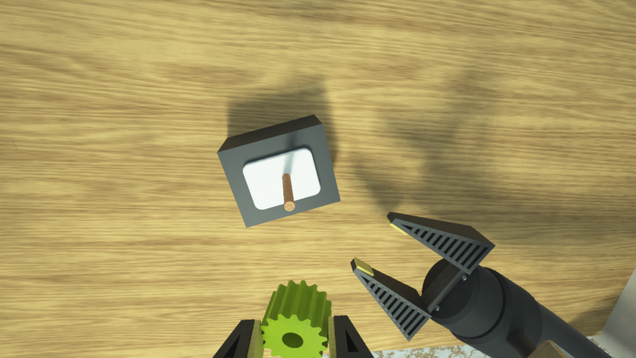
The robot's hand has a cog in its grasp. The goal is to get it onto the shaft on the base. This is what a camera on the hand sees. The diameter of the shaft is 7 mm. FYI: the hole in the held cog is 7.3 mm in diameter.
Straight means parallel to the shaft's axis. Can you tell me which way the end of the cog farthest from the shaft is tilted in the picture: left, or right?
Left
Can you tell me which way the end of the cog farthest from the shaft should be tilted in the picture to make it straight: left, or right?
Right
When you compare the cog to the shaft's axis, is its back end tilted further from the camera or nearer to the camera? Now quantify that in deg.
Further, 1 deg
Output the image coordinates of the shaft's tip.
[289, 206]
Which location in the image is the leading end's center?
[301, 304]
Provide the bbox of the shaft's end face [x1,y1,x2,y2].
[284, 201, 294, 211]
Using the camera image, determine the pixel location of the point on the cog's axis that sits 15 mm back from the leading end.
[293, 338]
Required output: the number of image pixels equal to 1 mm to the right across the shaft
1.5
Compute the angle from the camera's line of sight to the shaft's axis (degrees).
26 deg
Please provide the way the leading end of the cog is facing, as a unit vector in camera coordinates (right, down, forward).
[0.14, -0.39, 0.91]
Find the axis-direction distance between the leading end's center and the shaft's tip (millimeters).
84.2 mm
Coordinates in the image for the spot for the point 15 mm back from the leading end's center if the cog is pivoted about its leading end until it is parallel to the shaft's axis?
[305, 337]
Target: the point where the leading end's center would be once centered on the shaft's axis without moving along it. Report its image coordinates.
[300, 301]
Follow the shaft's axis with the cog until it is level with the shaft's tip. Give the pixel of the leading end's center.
[290, 208]
